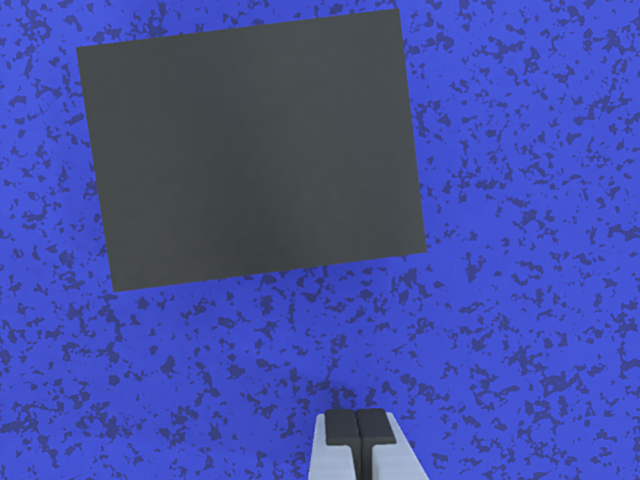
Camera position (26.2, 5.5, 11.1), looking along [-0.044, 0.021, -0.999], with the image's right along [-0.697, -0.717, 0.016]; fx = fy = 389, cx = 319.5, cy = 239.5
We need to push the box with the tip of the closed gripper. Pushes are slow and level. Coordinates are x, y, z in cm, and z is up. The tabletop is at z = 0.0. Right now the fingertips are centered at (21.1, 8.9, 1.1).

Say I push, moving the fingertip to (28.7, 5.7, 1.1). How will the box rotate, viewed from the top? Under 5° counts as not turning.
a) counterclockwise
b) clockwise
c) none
b
